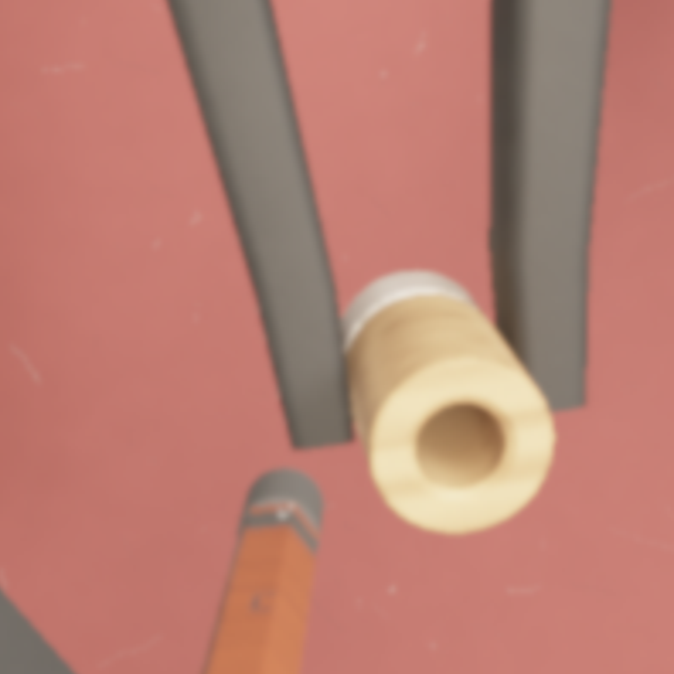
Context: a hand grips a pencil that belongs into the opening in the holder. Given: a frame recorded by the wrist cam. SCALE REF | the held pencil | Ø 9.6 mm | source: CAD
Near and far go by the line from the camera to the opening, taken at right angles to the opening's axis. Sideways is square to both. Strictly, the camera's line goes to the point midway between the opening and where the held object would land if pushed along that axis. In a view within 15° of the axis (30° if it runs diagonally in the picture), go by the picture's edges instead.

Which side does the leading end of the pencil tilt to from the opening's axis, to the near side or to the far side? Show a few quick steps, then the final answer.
Leading end at [285, 502]
30 mm back along its center line: [266, 594]
If it were straight, that would be at [304, 601]
The difference has a component of 18.8 px to the near side
At about 8.77 px/mm, that's 18.8 / 8.77 = 2.1 mm
Its tail end leans asin(2.1 / 30) = 4° that way, so its leading end points to the far side
=> Far side

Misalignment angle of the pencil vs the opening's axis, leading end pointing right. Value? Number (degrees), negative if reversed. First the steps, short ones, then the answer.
Leading end at [285, 502]
30 mm back along its center line: [266, 594]
If it were straight, that would be at [304, 601]
The difference has a component of 33.4 px left
At about 9.58 px/mm, that's 33.4 / 9.58 = 3.5 mm
Its tail end leans asin(3.5 / 30) = 7° that way, so its leading end points right
=> 7
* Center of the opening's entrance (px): [461, 449]
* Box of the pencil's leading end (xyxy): [253, 472, 316, 532]
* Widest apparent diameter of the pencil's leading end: 63 px
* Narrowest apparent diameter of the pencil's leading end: 59 px
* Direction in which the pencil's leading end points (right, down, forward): [0.15, -0.40, 0.90]
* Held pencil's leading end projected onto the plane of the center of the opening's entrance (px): [281, 486]
